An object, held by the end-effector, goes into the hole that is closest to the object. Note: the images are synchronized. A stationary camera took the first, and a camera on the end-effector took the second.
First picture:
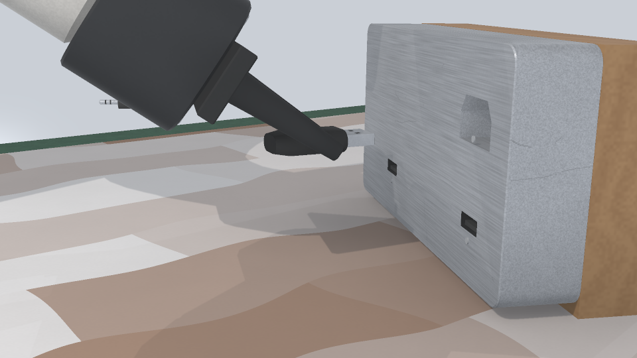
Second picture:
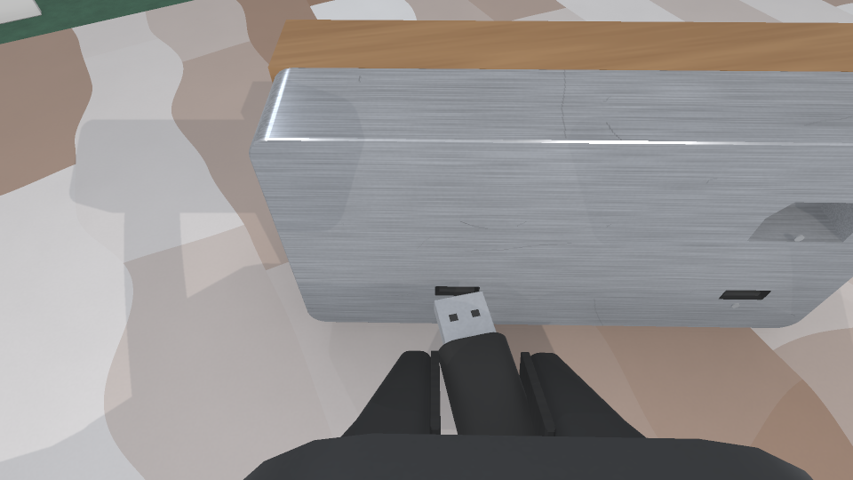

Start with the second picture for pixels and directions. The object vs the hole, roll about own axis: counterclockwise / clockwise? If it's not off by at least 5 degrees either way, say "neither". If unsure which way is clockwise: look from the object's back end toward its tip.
neither
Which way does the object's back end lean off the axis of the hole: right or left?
Right
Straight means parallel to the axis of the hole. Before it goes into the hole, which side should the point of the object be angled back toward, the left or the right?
It should be angled back toward the right.
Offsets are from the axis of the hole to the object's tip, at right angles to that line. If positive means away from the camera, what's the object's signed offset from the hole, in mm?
-12.1 mm
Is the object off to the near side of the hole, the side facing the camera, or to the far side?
near
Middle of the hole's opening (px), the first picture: (392, 167)
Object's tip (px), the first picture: (367, 136)
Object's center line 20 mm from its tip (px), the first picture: (319, 140)
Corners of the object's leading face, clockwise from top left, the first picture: (360, 128), (375, 133), (374, 145), (359, 139)
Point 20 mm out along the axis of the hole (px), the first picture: (341, 168)
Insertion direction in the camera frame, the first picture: [0.98, -0.03, 0.19]
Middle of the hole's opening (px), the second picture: (457, 291)
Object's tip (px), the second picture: (457, 299)
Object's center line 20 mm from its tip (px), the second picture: (481, 376)
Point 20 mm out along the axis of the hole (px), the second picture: (458, 359)
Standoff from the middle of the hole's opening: 10.1 mm
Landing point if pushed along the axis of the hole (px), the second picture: (456, 265)
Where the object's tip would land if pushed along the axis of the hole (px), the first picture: (392, 136)
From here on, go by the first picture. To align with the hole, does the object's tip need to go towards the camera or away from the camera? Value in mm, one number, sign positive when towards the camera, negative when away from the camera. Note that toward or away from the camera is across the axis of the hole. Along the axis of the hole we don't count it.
-1.8
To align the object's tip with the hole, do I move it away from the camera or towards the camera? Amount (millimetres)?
1.8 mm away
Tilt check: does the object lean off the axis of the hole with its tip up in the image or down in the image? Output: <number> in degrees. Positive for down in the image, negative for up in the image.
-2.8
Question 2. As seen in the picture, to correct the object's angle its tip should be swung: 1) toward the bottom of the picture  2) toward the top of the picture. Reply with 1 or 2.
1
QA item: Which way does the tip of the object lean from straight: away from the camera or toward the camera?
The tip leans 13.1° away from the camera.
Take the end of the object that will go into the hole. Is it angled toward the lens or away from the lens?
Away from the lens
